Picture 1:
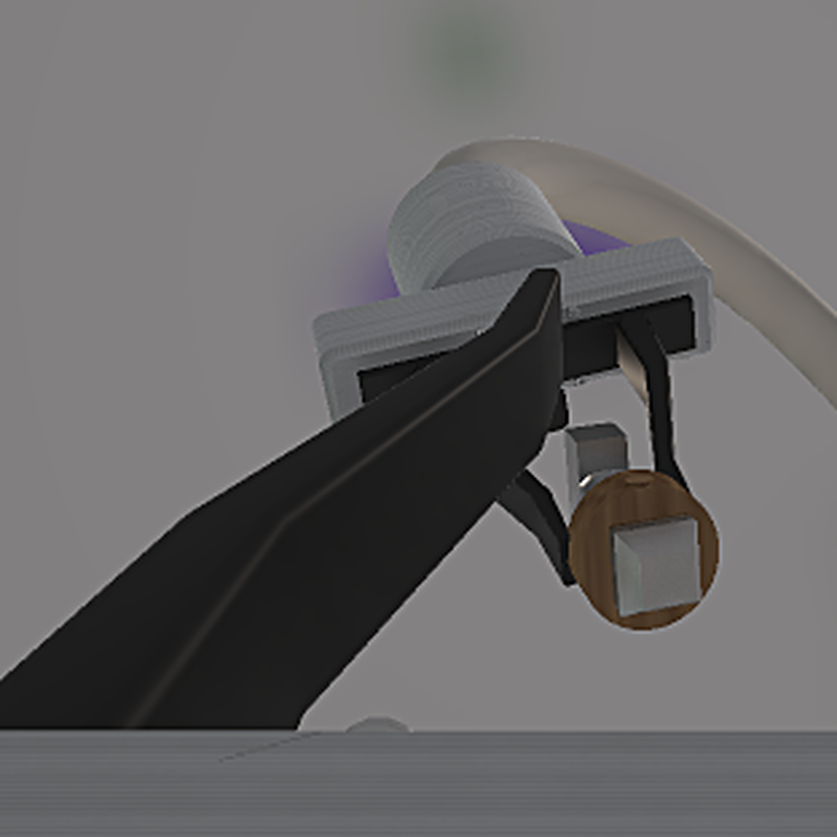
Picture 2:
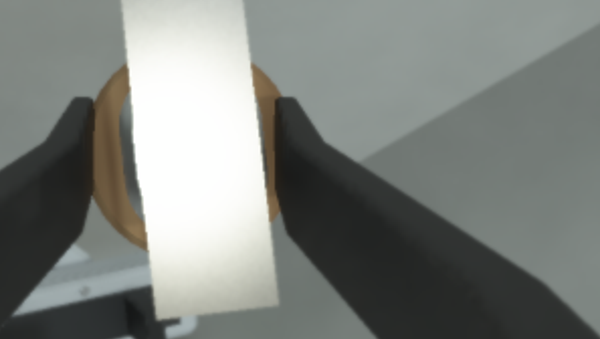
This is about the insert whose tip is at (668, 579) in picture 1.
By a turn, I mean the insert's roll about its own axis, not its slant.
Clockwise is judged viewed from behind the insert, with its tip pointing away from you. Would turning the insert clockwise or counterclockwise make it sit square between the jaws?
Clockwise
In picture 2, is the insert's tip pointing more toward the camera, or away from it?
Away
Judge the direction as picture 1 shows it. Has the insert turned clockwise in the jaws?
Yes
